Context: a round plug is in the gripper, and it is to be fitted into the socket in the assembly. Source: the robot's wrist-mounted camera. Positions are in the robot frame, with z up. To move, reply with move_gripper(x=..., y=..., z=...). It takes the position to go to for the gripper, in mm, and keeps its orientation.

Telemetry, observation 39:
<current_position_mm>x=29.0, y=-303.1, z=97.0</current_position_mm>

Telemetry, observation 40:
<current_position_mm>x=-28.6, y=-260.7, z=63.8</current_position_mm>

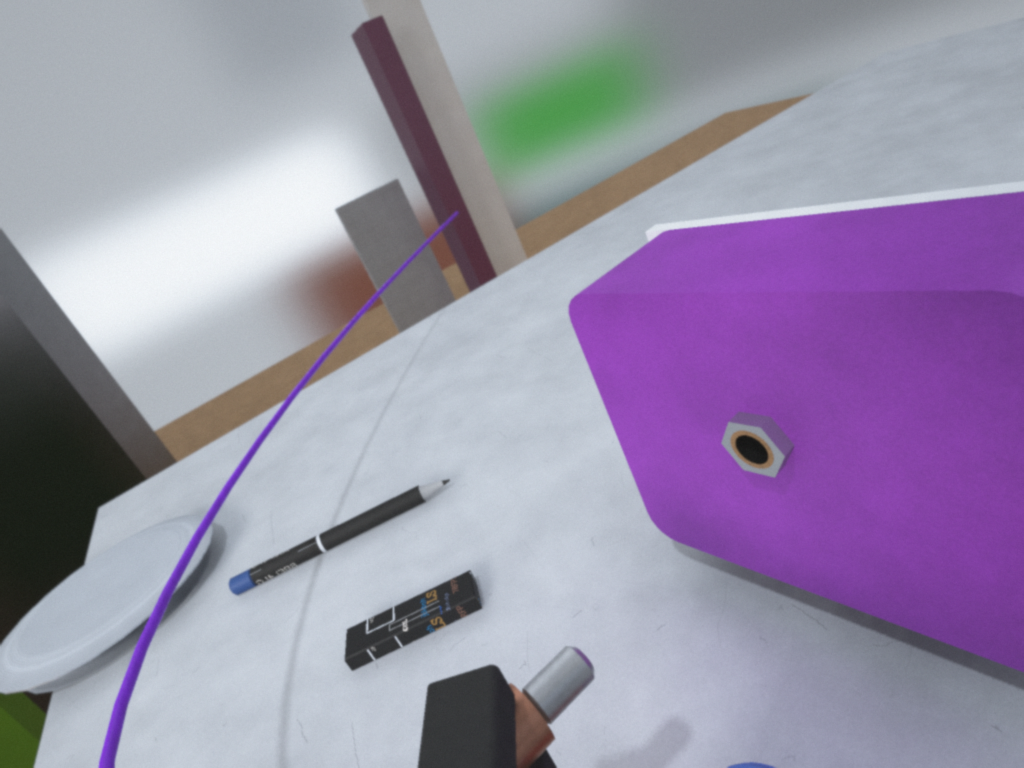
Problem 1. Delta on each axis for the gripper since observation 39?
x=-57.6, y=42.4, z=-33.2
